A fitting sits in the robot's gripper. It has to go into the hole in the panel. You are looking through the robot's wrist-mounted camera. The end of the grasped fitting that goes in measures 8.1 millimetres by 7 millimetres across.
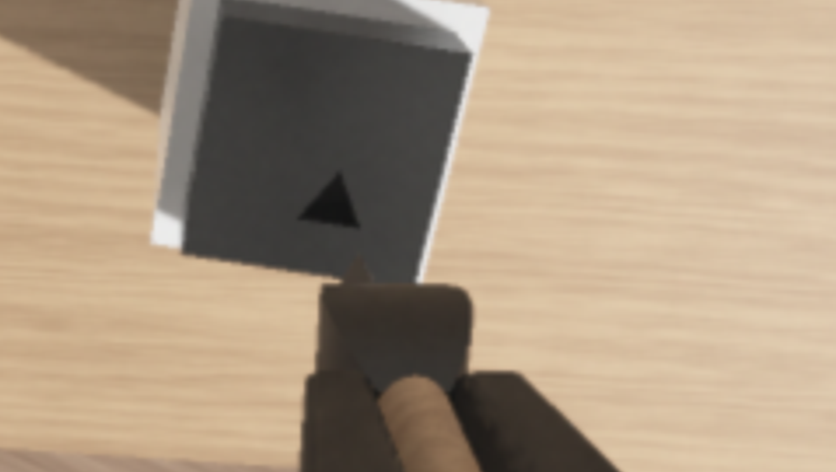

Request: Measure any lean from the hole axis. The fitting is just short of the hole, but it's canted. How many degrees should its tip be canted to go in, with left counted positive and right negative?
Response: -2°

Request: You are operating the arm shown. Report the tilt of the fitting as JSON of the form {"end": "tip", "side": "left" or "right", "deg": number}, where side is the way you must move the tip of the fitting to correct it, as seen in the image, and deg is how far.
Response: {"end": "tip", "side": "right", "deg": 2}

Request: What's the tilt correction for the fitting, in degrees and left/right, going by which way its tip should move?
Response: 2° right

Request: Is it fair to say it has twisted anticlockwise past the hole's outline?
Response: Yes

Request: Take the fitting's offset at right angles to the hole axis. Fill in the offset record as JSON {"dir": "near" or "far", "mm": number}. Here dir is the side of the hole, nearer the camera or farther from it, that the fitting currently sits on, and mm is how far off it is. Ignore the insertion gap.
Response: {"dir": "near", "mm": 4.0}
